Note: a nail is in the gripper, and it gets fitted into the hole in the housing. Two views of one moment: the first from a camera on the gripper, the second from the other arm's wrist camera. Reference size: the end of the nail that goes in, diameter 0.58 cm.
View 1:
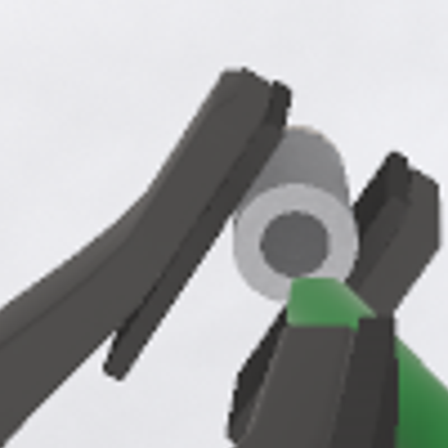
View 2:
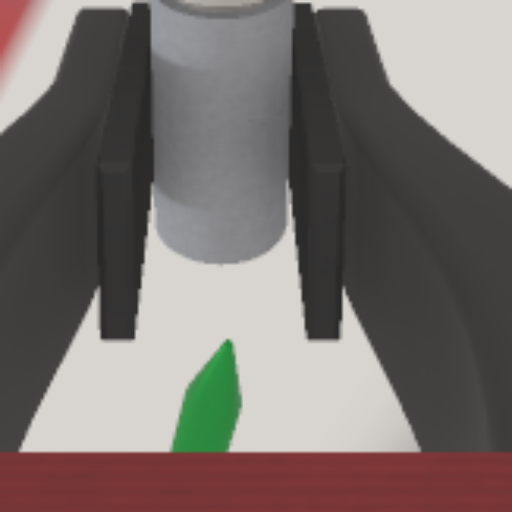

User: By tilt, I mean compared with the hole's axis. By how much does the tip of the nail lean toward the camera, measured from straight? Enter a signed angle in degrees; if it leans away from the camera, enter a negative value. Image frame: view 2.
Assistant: 8°
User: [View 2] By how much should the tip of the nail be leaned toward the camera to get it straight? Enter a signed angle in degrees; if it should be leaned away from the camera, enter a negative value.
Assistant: -8°
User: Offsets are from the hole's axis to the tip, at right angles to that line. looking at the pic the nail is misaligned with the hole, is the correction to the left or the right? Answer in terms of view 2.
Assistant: to the left
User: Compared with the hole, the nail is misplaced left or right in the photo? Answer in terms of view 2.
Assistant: Right
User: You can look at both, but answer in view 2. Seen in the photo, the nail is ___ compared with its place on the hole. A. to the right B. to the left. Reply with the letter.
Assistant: A
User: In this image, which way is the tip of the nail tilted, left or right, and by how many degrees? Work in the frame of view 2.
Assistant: Right, 10 degrees
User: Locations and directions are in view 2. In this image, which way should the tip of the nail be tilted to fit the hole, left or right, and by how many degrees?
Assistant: Left, 10 degrees
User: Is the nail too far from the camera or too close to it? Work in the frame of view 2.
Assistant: Too far from the camera, by 0.9 mm.
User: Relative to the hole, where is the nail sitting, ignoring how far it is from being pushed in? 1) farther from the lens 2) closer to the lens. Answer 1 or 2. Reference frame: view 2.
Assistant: 1
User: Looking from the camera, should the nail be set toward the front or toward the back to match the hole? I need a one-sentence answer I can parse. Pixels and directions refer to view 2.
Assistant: It should be set toward the front.
